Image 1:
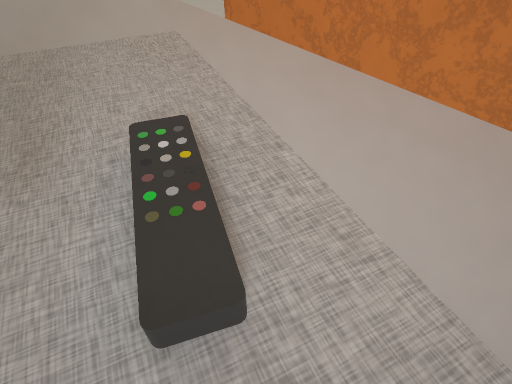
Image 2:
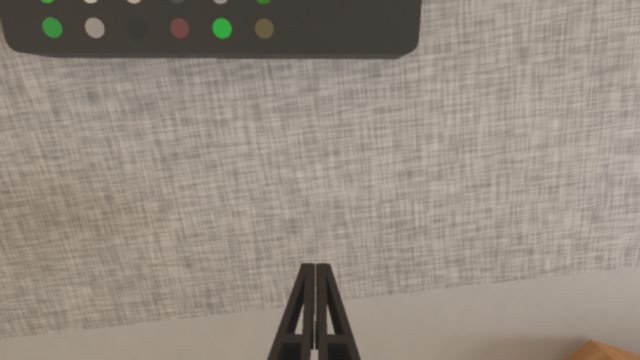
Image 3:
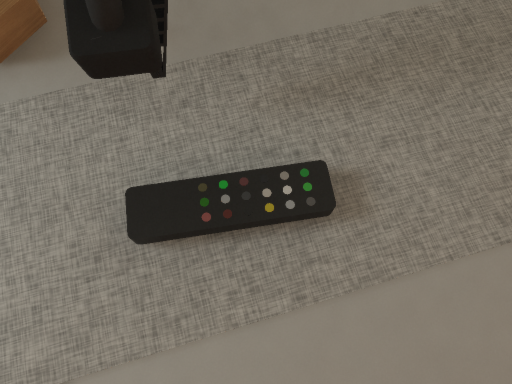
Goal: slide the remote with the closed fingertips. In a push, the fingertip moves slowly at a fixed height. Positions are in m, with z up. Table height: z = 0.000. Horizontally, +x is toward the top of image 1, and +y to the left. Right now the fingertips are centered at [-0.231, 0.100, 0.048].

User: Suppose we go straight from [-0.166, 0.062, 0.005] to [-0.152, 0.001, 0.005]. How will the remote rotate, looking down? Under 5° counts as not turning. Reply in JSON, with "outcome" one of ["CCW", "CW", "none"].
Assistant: {"outcome": "CW"}
